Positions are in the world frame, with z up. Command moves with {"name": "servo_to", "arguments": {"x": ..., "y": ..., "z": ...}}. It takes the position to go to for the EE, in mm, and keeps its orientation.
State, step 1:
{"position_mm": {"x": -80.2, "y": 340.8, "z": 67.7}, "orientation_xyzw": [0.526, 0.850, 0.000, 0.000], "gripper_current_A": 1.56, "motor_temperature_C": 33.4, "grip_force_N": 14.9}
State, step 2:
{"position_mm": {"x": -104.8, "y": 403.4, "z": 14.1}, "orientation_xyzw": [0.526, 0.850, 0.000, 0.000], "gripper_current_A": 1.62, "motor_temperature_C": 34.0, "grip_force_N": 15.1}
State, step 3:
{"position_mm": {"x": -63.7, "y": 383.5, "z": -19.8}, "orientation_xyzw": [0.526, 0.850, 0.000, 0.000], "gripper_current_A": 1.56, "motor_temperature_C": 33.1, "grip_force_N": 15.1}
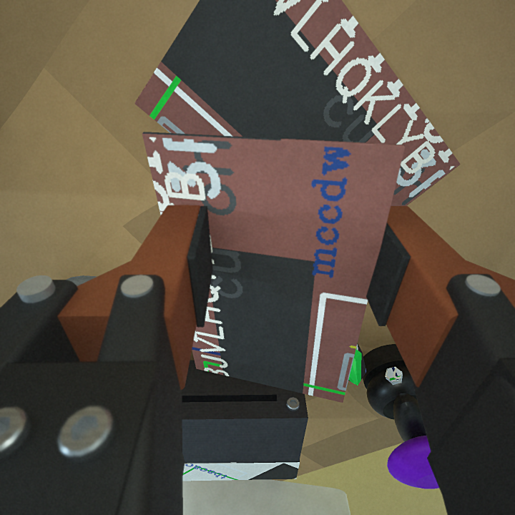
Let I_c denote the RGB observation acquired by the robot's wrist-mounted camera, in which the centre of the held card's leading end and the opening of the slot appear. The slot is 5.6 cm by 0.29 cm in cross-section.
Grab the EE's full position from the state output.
{"x": -63.7, "y": 383.5, "z": -19.8}
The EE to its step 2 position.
{"name": "servo_to", "arguments": {"x": -104.8, "y": 403.4, "z": 14.1}}
